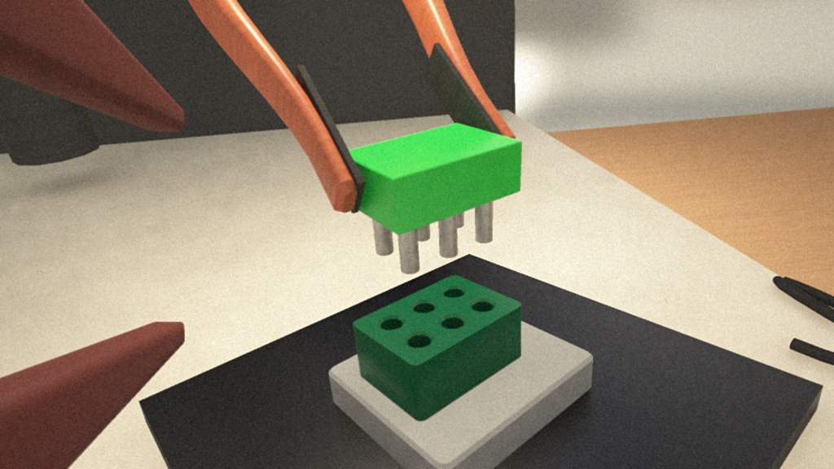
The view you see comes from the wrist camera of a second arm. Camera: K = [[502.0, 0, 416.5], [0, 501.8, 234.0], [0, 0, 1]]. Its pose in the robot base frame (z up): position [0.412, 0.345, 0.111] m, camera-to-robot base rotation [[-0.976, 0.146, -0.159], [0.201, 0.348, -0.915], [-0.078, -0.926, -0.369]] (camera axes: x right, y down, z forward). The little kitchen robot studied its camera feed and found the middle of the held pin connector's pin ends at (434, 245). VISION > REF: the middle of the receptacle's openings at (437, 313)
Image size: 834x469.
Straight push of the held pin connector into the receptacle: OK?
Not yet. Swing the held pin connector's upper end 5 degrees further from the camera, pivoting on its leading end. Twist it 5 degrees anticlockwise, as seen from its upper end. Then push it straight in.
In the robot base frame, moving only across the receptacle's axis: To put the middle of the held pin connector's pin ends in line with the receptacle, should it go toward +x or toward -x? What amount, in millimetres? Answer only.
+x, 0.4 mm
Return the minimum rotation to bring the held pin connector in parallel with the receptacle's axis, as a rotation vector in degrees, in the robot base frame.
[5, 0, 0]
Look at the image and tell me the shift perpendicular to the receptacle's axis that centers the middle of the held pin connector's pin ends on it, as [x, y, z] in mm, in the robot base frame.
[0.4, -0.5, 0.0]
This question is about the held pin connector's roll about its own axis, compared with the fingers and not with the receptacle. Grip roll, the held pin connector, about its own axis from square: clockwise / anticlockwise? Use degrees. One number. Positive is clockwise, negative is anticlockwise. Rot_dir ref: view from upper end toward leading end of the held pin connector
-5
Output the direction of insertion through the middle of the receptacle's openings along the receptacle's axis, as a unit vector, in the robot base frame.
[0.00, 0.00, -1.00]
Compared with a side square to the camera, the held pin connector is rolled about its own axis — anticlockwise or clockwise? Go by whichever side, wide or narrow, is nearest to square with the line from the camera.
Anticlockwise
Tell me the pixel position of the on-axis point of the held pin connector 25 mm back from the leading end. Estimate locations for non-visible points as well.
(430, 155)
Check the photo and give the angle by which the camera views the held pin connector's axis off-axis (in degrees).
62 degrees
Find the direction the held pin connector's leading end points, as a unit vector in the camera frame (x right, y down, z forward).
[0.06, 0.89, 0.45]
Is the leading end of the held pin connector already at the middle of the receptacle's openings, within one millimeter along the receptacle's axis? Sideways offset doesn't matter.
No
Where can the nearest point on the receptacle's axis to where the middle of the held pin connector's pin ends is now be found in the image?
(432, 244)
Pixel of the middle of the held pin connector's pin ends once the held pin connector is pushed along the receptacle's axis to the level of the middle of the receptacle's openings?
(439, 314)
